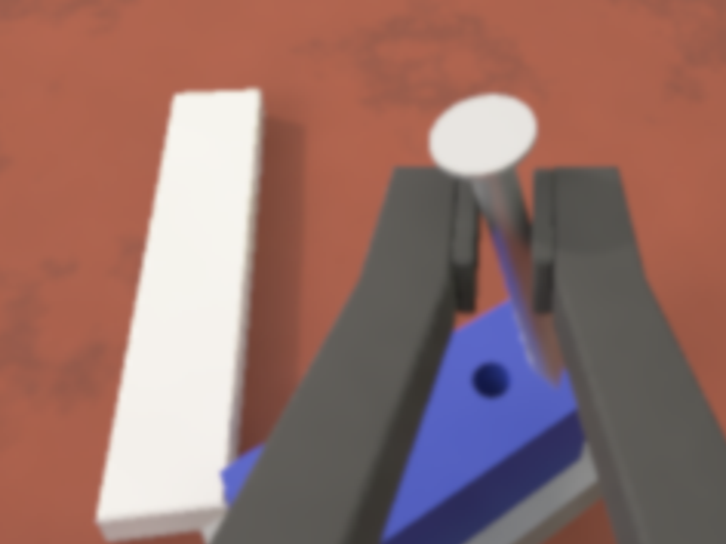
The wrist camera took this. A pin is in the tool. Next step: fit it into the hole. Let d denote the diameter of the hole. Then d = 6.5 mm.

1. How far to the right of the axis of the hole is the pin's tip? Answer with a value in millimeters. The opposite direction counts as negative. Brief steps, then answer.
Tip at [556, 388], hole at [491, 380]
Gap along the axis ≈ 2.6 mm
Pushed straight in, it lands at [555, 396]
Its miss has a component of 65.6 px to the right
Scale that way ≈ 6.27 px/mm
Offset = 65.6 / 6.27 = 10.5 mm
Answer: 10.5
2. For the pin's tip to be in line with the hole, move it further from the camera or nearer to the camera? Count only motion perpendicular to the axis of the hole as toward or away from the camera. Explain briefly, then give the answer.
Tip at [556, 388], hole at [491, 380]
Gap along the axis ≈ 2.6 mm
Pushed straight in, it lands at [555, 396]
Its miss has a component of 6.4 px nearer to the camera
Scale that way ≈ 5.78 px/mm
Offset = 6.4 / 5.78 = 1.1 mm
Answer: further
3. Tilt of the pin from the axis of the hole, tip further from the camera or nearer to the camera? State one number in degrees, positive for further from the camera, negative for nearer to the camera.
2
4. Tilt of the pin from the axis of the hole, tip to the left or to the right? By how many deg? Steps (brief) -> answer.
Tip at [556, 388]
50 mm back along its center line: [495, 178]
If it were straight, that would be at [596, 175]
The difference has a component of 99.3 px to the left
At about 8.19 px/mm, that's 99.3 / 8.19 = 12.1 mm
Its rear end leans asin(12.1 / 50) = 14° that way, so its tip points to the right
Answer: 14° right
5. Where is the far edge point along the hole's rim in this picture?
[494, 362]
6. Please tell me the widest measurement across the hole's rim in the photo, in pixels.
40
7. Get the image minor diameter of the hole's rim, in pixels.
37
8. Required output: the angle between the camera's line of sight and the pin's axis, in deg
30
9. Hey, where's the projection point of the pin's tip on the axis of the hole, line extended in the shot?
[492, 371]
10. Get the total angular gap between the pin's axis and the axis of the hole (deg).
14
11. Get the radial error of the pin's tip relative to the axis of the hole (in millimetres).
10.5
